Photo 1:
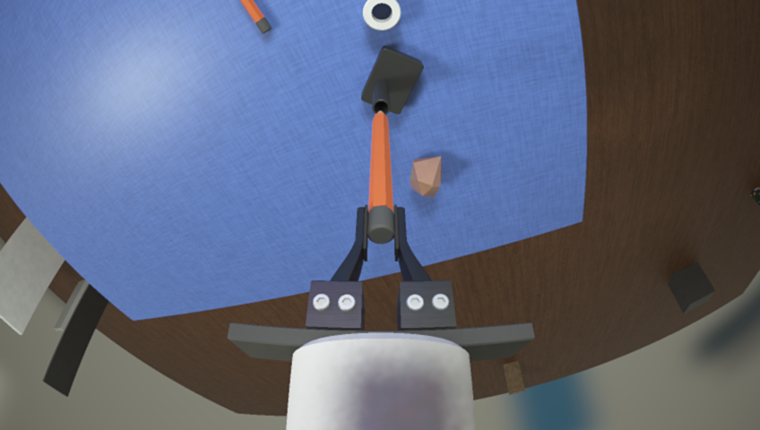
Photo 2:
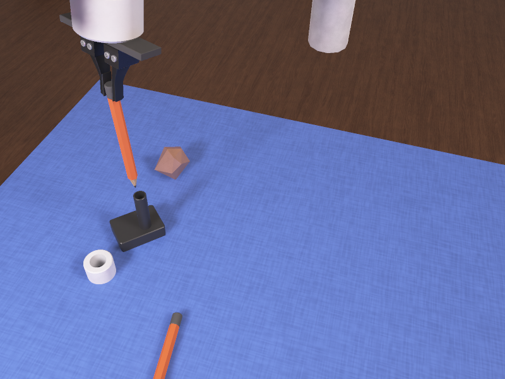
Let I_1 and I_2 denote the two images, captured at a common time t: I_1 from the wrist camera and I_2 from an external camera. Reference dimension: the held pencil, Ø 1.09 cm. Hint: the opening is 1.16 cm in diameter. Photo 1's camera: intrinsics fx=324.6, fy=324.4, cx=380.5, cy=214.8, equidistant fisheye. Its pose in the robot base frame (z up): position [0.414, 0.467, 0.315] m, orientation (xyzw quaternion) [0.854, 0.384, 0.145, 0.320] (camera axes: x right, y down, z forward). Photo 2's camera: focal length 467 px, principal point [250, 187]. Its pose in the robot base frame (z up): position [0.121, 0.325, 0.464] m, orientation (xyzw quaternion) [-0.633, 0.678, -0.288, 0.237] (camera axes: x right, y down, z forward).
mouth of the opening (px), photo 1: [381, 107]
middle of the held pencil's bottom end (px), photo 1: [380, 110]
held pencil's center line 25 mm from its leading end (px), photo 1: [380, 123]
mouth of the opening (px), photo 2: [139, 195]
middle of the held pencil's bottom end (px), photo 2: [135, 187]
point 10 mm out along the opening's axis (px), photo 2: [138, 189]
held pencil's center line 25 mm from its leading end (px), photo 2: [131, 171]
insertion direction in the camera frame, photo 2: [-0.04, 0.69, 0.72]
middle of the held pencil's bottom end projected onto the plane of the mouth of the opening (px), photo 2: [137, 197]
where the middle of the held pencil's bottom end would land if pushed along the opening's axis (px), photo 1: [380, 102]
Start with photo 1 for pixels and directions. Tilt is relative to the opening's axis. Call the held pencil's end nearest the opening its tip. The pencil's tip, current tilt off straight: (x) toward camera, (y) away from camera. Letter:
y
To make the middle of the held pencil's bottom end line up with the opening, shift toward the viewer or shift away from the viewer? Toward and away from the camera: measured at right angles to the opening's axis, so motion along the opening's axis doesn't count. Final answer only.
away
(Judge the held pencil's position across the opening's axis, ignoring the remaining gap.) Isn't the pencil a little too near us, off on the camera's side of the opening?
Yes
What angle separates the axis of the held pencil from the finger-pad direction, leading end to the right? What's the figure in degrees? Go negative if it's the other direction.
0
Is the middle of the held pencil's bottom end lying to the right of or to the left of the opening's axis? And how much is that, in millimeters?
left, 0.7 mm
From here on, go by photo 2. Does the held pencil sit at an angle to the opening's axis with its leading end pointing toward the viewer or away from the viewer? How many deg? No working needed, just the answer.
away, 1°
